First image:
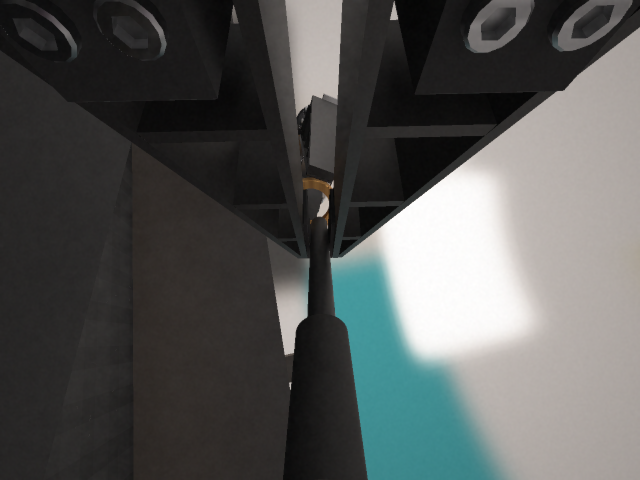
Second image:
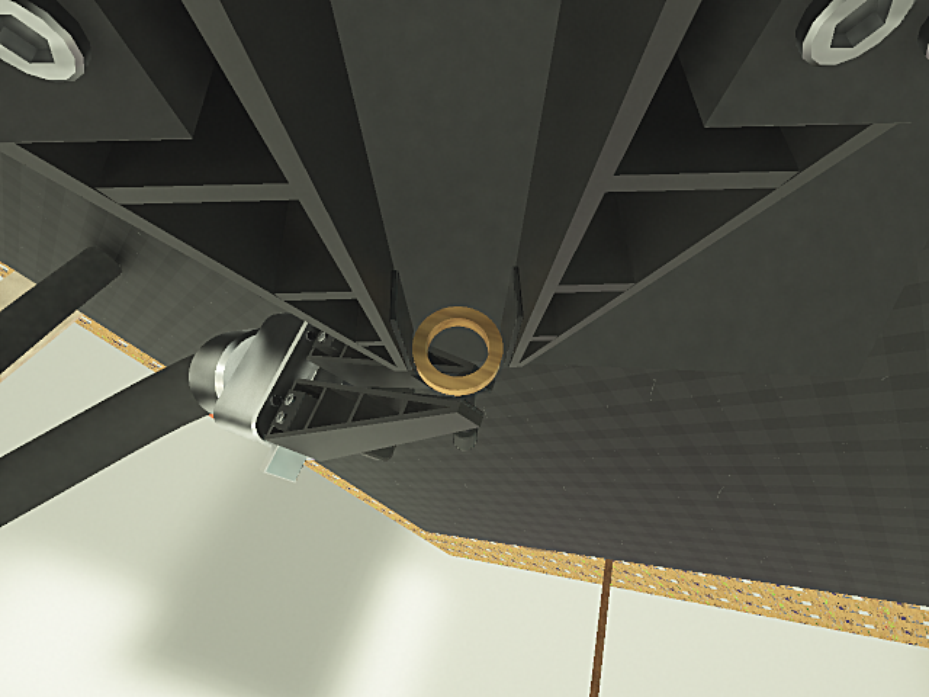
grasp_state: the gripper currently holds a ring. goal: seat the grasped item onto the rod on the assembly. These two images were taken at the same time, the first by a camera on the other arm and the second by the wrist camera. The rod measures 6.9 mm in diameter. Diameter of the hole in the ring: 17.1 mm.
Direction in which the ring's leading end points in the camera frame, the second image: [0.00, 0.38, 0.92]
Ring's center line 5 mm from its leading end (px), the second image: [457, 346]
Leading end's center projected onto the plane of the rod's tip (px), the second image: [458, 367]
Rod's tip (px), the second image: [466, 381]

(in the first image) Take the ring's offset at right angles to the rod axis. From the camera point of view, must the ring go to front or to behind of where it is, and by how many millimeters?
To behind, 3.7 mm

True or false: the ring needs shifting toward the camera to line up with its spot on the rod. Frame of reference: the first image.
False
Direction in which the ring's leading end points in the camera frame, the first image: [0.01, 0.45, -0.89]
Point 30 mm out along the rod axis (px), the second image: [467, 341]
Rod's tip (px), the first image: [319, 224]
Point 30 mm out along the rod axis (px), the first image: [318, 201]
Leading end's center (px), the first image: [310, 206]
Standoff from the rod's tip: 11.1 mm
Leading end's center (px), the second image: [457, 353]
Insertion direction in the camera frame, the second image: [0.00, 0.38, 0.92]
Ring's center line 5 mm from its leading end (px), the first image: [311, 203]

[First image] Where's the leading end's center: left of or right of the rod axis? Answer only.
Left
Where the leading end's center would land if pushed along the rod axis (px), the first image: [310, 215]

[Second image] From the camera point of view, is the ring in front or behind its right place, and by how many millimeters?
Behind, 4.6 mm

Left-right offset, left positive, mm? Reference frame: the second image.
2.4 mm

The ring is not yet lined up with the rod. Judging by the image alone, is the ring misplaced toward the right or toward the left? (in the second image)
Toward the left
